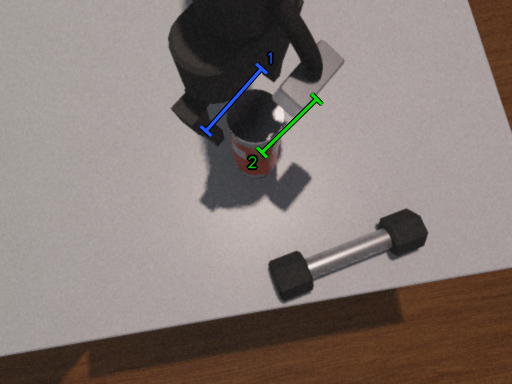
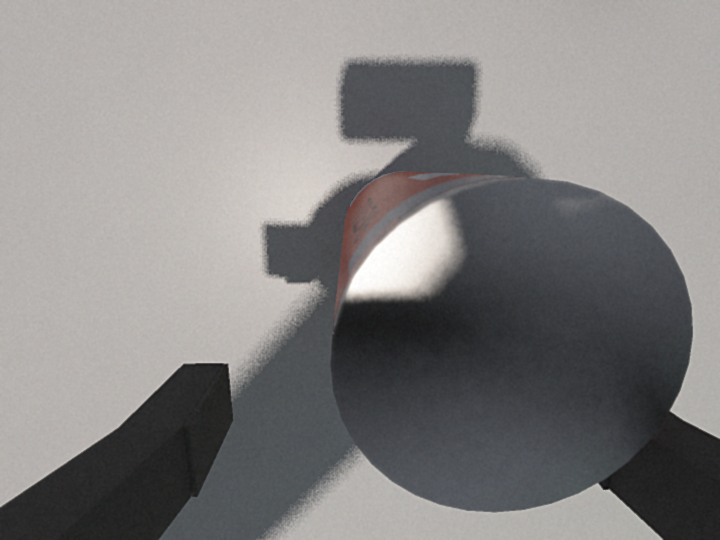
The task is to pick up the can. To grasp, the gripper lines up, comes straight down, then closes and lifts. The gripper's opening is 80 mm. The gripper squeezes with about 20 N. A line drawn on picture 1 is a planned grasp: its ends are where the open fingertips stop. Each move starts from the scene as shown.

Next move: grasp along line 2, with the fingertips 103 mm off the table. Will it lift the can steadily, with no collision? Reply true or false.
false

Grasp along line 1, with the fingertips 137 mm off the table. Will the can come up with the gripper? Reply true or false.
false
